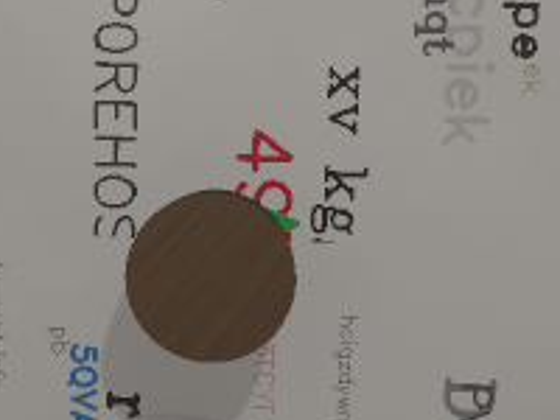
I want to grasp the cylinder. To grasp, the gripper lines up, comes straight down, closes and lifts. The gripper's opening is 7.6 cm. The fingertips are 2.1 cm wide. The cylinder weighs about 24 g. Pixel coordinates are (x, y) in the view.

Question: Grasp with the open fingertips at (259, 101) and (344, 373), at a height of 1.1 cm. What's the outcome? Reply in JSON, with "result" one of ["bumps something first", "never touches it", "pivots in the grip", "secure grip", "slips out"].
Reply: {"result": "slips out"}
